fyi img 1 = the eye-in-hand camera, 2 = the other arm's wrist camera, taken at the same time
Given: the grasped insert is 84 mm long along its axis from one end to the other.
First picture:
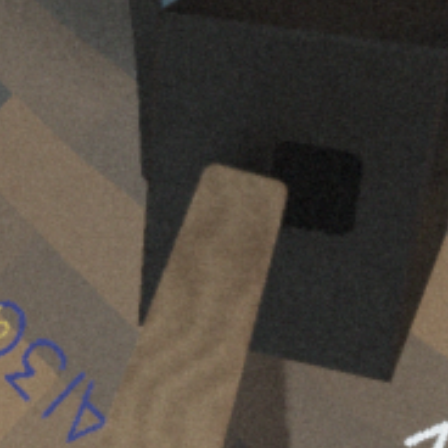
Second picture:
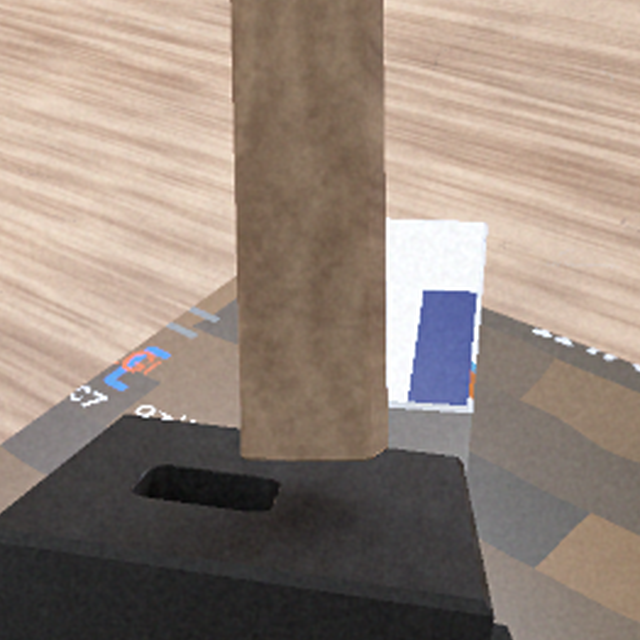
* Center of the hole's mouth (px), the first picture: (312, 189)
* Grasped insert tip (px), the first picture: (237, 208)
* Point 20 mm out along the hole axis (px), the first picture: (271, 251)
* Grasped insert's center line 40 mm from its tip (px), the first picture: (176, 398)
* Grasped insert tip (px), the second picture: (316, 453)
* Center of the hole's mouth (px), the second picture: (207, 486)
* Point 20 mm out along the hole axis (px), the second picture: (232, 241)
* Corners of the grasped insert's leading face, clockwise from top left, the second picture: (235, 460), (271, 446), (391, 447), (368, 462)
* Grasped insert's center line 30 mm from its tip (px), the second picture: (309, 82)
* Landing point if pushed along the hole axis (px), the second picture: (311, 491)
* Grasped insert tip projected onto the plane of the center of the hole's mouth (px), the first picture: (245, 199)
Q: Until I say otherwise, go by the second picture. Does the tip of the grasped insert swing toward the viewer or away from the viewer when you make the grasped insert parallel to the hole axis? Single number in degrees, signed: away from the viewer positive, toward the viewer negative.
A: 7
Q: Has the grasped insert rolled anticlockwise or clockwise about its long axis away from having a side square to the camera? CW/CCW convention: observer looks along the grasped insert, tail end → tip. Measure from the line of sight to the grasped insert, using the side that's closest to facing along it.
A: Clockwise
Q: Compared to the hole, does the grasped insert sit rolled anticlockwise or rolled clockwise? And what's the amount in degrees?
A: Clockwise, 9 deg
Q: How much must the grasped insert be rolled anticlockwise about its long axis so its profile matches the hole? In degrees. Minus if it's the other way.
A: 9
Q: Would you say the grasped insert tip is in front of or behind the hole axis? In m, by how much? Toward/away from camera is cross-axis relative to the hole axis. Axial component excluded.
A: Behind, 0.002 m
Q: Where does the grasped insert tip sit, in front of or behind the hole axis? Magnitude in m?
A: Behind, 0.002 m
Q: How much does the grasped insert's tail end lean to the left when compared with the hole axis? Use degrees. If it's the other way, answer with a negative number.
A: 8
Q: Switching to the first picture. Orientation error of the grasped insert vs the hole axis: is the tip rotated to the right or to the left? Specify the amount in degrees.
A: Left, 8 deg
